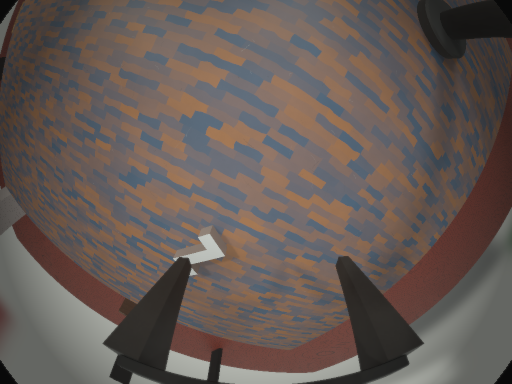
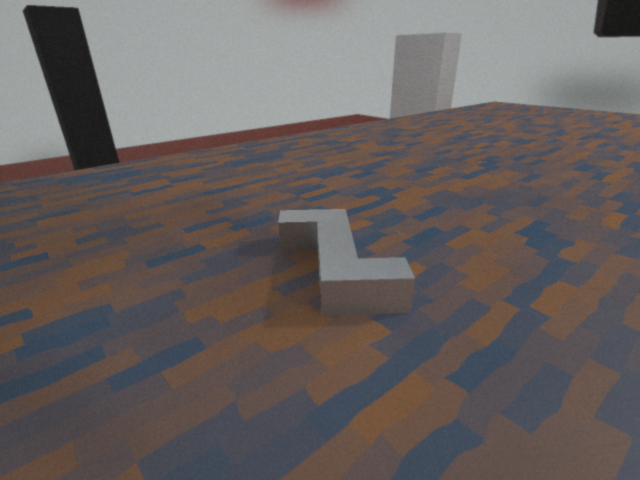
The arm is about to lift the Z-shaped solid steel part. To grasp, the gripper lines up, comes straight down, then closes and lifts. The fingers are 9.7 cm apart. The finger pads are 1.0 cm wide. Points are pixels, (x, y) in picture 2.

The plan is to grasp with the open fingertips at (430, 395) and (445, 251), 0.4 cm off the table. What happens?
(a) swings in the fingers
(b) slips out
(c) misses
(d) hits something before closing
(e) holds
c
